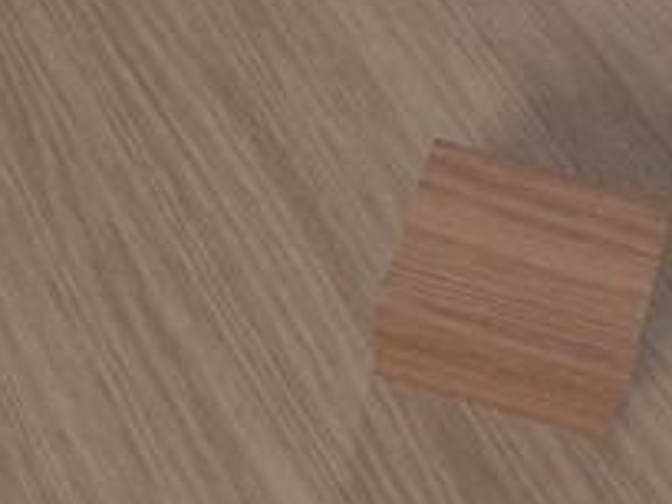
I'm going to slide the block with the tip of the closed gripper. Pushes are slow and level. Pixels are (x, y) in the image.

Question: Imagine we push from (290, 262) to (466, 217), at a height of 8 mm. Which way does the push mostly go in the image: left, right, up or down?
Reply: right

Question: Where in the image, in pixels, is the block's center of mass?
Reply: (518, 290)

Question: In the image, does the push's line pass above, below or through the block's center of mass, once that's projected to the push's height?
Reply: Above it

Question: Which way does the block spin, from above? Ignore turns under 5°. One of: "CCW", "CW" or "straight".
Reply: CW
